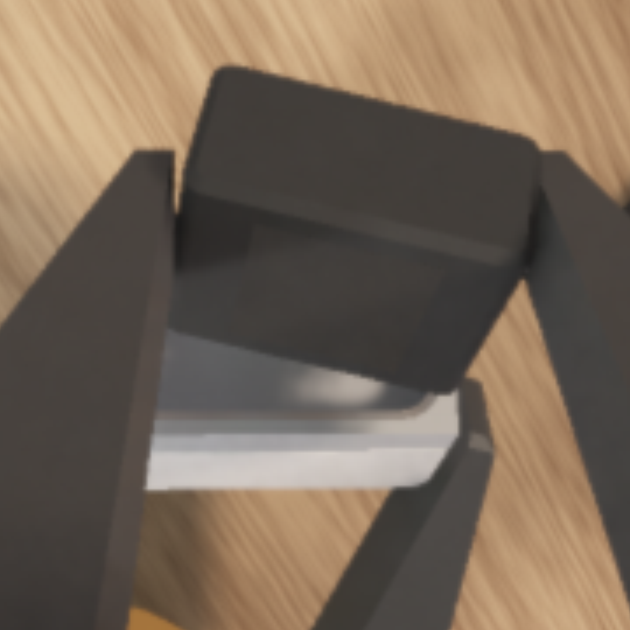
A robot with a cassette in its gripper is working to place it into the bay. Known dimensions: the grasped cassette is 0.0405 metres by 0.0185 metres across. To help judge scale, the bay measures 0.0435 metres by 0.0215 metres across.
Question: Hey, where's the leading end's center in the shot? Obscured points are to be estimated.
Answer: (318, 306)
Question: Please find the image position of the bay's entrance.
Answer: (277, 331)
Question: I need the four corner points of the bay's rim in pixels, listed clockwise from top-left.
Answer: (129, 258), (424, 259), (432, 407), (119, 409)
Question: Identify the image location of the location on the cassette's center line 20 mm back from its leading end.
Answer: (344, 233)
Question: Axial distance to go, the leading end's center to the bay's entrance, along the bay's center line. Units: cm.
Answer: 1.08 cm
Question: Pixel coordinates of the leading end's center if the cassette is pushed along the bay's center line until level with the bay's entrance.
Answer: (315, 328)
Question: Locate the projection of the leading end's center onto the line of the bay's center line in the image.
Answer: (278, 309)
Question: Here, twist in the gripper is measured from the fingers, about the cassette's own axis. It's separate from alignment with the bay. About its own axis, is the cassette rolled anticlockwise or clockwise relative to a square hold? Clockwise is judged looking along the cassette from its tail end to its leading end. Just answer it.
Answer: clockwise
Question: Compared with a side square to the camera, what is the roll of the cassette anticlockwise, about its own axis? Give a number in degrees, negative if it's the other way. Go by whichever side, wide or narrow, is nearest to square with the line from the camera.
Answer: 7
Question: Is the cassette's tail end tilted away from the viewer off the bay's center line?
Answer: yes
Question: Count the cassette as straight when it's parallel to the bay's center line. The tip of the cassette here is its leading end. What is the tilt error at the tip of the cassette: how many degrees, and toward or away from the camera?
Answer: 10° toward the camera
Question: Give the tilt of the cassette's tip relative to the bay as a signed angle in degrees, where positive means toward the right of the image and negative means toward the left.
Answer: -6°
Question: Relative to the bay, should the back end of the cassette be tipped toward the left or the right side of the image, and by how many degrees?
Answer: Toward the left side, 6 degrees
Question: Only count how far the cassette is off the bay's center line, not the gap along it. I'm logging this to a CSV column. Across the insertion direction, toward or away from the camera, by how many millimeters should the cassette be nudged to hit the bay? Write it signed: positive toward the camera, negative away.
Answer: 1.0
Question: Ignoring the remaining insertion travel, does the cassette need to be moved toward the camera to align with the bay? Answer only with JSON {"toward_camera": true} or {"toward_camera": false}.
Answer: {"toward_camera": true}
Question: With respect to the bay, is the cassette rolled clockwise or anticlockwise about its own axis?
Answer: clockwise
